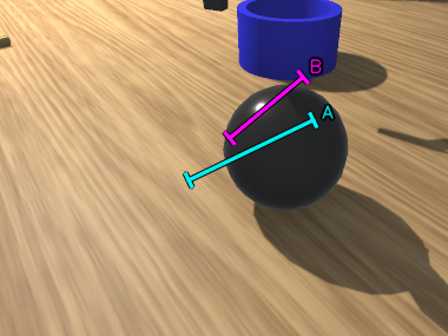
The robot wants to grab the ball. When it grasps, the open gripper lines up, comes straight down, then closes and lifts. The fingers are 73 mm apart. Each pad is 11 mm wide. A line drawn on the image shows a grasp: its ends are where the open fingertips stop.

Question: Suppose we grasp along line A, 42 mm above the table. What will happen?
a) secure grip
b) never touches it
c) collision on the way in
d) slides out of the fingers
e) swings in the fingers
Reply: c
